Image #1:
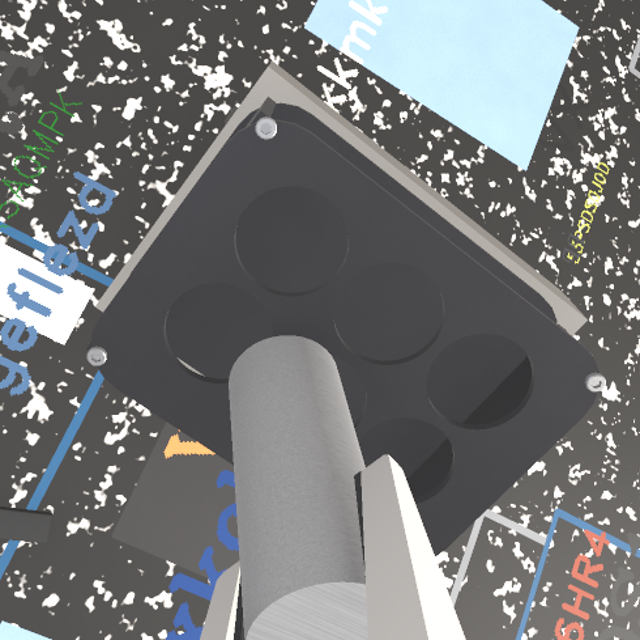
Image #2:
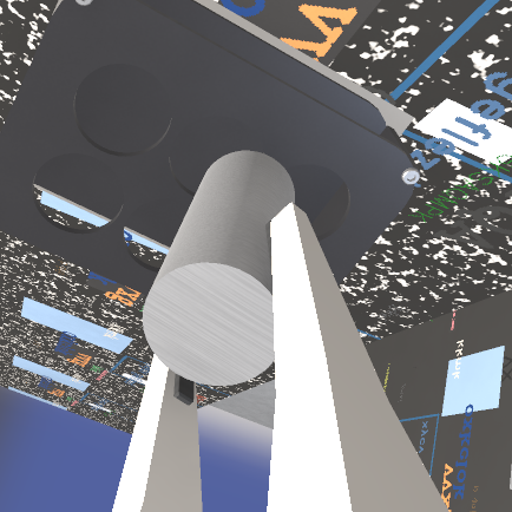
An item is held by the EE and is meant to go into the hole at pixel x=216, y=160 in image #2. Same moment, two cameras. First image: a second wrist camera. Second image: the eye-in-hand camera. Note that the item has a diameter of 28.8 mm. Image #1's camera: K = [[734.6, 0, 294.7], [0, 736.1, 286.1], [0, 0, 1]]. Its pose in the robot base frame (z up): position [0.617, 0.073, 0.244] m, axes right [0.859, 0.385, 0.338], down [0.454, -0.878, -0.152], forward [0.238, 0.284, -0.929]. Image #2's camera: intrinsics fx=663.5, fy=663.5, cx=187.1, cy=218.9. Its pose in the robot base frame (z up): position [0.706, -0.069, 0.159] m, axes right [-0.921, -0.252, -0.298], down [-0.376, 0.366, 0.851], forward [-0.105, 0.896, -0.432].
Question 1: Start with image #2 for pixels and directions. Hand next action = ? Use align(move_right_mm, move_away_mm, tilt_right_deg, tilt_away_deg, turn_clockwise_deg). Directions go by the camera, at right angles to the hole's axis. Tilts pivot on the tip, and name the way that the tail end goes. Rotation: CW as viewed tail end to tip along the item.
align(-8.2, -9.3, 8, 9, 0)
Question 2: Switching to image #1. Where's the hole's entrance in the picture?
(313, 400)
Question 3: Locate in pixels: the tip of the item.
(283, 381)
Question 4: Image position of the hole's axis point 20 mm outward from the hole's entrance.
(313, 440)
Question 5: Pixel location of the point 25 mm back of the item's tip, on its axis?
(294, 446)
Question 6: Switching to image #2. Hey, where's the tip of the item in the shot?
(247, 196)
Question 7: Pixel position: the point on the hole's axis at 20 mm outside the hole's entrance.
(218, 191)
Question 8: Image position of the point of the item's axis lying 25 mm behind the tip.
(238, 228)
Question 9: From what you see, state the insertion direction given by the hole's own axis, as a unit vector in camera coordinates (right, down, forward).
[0.02, -0.51, 0.86]
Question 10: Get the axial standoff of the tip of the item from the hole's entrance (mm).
7
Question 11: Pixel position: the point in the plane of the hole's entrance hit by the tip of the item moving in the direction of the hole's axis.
(245, 184)
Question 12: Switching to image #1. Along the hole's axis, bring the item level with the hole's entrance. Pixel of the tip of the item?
(284, 369)
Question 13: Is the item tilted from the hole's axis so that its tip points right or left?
left
